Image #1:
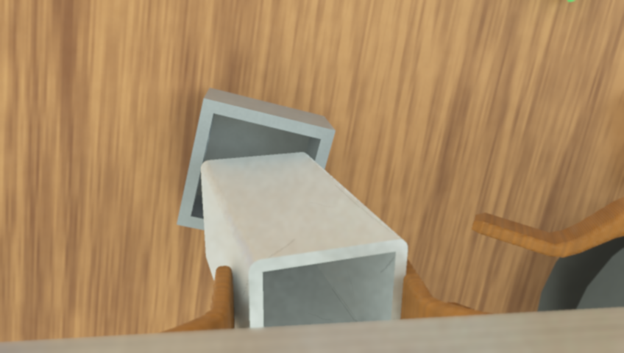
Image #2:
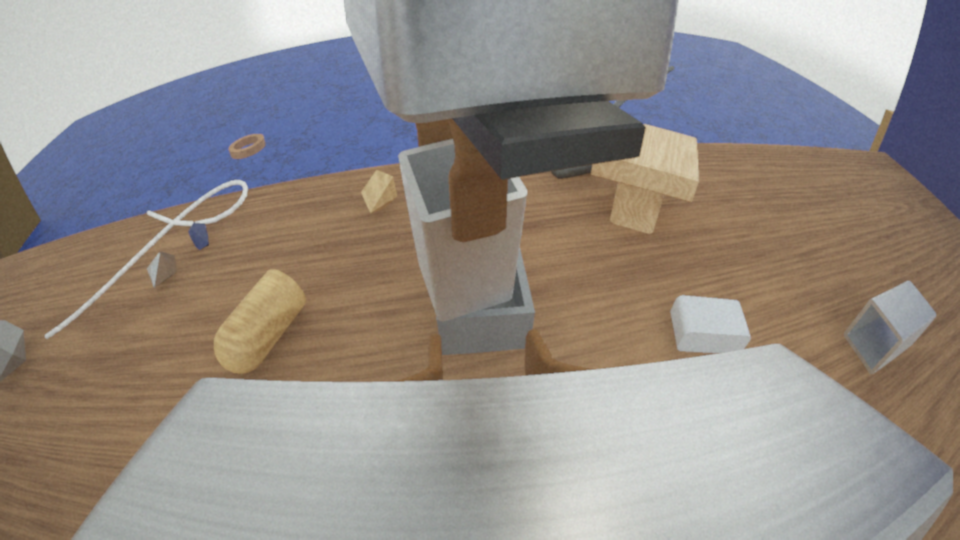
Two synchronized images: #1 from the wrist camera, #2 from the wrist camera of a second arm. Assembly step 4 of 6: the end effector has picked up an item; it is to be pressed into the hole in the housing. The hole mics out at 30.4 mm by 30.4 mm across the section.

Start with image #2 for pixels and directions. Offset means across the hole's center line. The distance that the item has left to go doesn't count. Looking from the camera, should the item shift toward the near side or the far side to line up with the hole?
Far side
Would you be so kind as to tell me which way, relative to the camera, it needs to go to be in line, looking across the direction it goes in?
Away from the camera
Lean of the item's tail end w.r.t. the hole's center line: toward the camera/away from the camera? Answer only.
Toward
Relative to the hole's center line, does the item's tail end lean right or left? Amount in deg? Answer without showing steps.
Right, 1°
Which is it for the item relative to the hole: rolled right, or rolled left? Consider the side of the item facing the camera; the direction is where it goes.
Right
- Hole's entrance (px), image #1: [255, 178]
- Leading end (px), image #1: [257, 207]
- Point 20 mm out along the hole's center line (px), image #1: [256, 200]
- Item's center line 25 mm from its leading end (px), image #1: [282, 246]
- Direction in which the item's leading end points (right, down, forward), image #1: [-0.32, -0.32, 0.89]
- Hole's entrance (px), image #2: [481, 280]
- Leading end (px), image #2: [464, 279]
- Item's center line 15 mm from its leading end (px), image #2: [463, 257]
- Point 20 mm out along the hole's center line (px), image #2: [481, 243]
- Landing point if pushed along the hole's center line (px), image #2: [464, 286]
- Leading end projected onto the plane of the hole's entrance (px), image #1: [257, 202]
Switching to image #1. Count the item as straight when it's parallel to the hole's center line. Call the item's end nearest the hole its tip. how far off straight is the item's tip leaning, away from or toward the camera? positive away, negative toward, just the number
-4°
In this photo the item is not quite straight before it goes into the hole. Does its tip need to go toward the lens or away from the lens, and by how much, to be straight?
Away from the lens, 4°
